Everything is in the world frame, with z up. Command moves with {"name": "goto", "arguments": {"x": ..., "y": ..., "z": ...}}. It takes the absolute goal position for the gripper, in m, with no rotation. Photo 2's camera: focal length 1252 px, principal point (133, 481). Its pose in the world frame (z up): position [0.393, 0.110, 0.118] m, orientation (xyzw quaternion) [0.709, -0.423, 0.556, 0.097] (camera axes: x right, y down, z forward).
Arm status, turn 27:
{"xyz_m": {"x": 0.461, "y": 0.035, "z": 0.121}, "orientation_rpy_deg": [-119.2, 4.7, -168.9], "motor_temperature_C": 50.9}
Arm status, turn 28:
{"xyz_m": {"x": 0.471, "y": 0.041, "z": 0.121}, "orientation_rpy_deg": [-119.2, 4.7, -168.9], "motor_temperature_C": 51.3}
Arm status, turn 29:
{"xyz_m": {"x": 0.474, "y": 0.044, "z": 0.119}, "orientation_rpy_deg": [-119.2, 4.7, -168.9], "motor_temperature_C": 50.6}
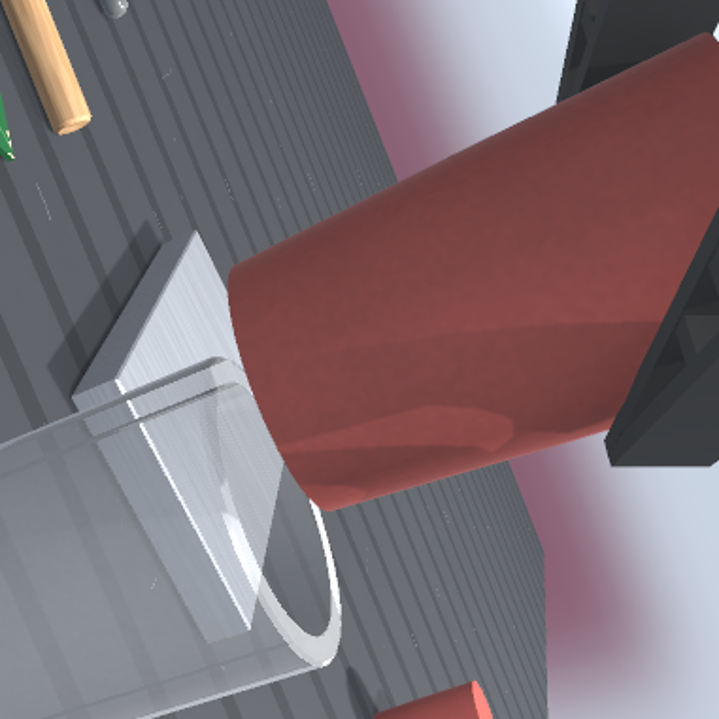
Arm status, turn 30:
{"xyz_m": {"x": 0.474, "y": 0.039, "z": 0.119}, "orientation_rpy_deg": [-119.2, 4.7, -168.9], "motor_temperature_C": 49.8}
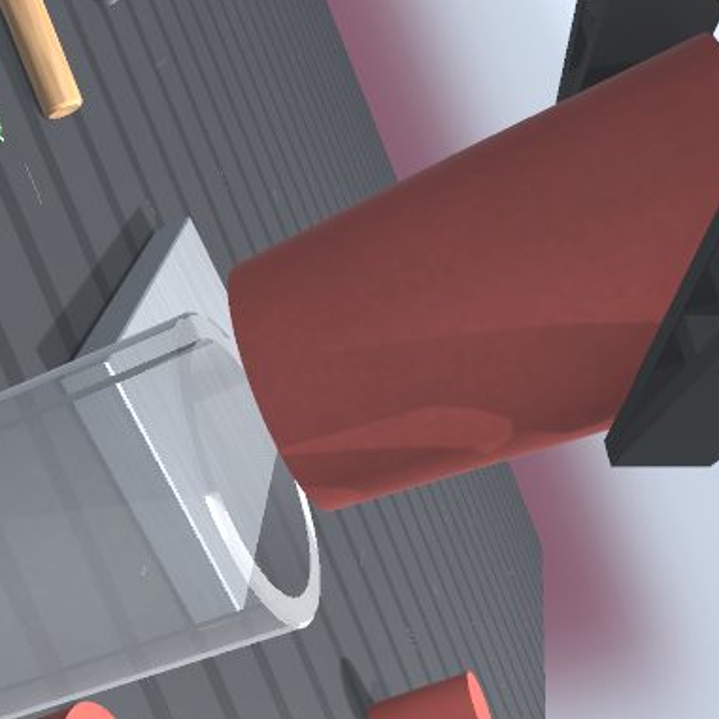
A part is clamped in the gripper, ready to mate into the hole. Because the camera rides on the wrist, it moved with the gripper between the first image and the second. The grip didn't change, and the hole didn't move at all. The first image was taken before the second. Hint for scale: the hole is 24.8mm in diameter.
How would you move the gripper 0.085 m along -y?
{"name": "goto", "arguments": {"x": 0.474, "y": -0.046, "z": 0.119}}
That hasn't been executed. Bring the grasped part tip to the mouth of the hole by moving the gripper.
{"name": "goto", "arguments": {"x": 0.476, "y": 0.030, "z": 0.112}}
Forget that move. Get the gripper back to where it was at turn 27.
{"name": "goto", "arguments": {"x": 0.461, "y": 0.035, "z": 0.121}}
